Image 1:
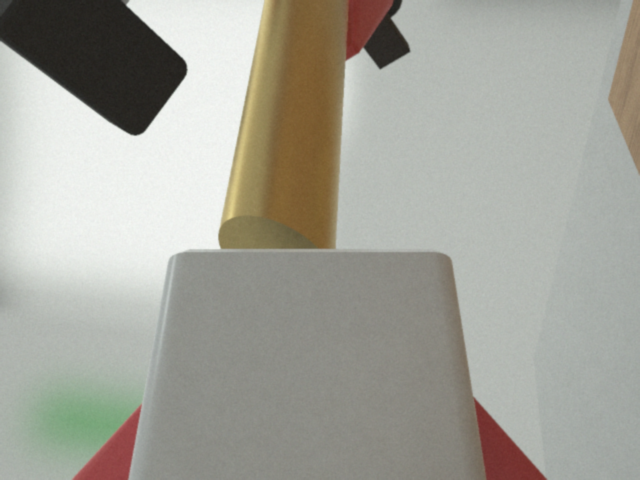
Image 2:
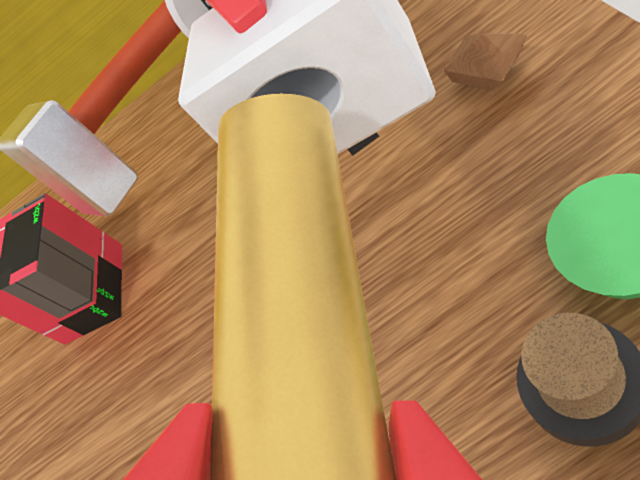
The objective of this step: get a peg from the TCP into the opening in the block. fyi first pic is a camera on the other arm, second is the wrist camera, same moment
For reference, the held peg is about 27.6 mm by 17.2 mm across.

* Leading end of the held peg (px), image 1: [278, 261]
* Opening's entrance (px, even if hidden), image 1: [306, 323]
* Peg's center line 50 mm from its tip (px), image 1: [299, 83]
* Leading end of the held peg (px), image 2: [274, 124]
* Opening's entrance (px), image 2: [290, 109]
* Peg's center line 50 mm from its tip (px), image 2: [287, 281]
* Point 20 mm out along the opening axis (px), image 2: [293, 155]
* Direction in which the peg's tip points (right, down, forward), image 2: [-0.10, -0.73, 0.68]
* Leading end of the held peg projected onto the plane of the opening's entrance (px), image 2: [274, 98]
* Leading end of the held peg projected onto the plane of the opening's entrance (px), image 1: [275, 319]

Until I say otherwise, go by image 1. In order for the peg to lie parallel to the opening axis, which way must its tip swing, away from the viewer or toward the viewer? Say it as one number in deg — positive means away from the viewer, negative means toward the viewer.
0

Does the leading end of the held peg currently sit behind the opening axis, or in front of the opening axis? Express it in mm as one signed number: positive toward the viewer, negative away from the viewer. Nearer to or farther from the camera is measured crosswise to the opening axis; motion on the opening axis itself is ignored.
1

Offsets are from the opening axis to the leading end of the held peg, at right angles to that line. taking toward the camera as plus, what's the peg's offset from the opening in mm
+1 mm

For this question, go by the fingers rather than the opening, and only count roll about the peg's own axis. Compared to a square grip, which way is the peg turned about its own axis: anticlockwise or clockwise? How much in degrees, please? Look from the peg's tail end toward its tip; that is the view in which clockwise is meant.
Anticlockwise, 3°

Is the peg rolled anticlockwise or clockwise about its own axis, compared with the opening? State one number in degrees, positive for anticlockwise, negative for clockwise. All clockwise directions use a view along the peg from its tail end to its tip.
-30

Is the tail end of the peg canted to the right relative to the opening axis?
Yes

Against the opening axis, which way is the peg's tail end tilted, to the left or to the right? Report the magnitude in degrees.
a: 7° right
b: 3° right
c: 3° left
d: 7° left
b

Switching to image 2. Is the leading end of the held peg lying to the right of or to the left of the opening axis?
Left

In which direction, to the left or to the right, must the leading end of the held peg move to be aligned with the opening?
Right
